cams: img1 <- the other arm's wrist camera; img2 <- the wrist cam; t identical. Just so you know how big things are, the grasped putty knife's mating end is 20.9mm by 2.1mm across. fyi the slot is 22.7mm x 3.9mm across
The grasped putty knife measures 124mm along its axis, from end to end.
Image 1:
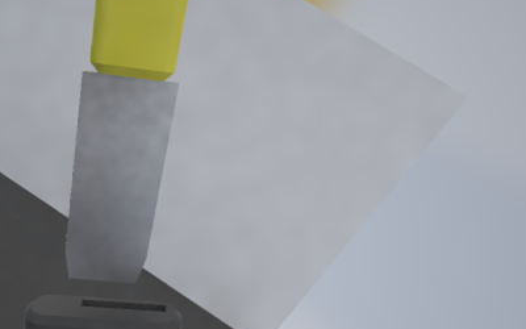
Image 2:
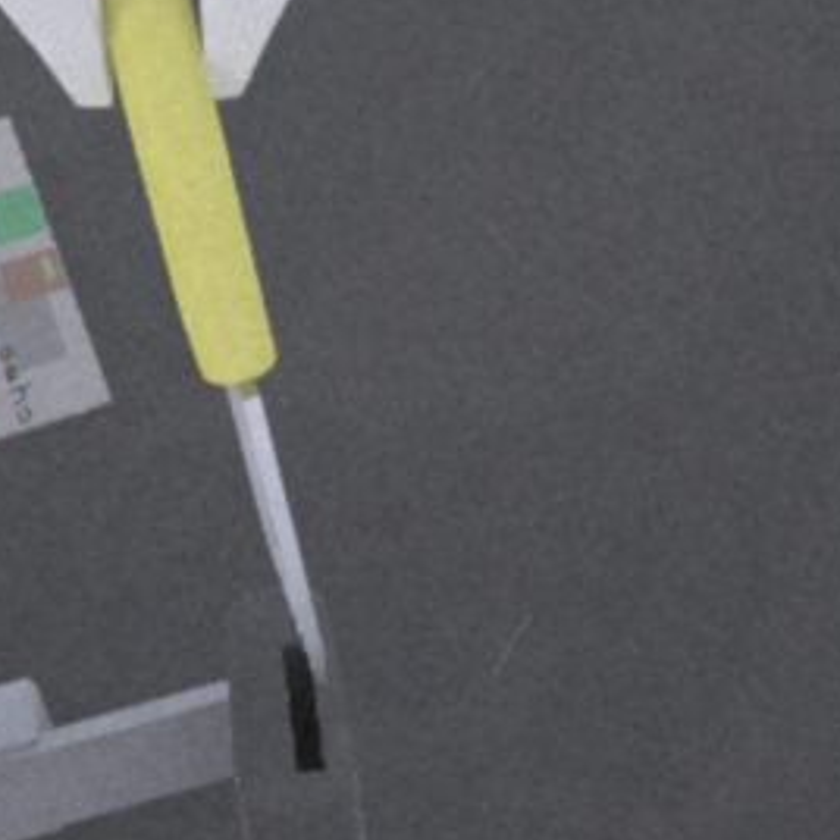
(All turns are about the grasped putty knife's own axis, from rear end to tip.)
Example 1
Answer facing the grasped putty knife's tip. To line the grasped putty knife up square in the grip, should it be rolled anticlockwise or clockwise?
Anticlockwise
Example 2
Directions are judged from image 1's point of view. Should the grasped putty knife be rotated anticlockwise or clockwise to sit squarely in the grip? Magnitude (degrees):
10.1° clockwise
